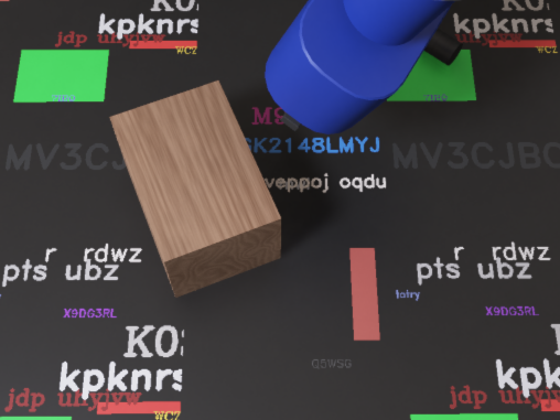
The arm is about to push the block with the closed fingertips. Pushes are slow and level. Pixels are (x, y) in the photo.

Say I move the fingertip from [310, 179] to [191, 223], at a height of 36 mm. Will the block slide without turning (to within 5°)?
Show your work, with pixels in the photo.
In the photo, it goes mostly left.
The center of mass is at [197, 189]. Projected to the push's height, it's at [195, 181].
The push's line passes below the center of mass.
Pushing left, below the center of mass, turns it clockwise.
Answer: No
